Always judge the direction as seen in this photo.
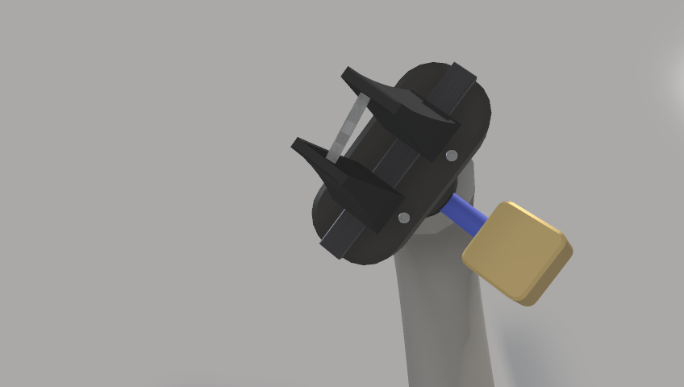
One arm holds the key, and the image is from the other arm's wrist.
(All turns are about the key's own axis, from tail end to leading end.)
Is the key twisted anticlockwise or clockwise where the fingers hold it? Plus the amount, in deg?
anticlockwise, 7.7°
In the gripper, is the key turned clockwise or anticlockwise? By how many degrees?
anticlockwise, 7.7°
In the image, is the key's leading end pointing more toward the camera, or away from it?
toward
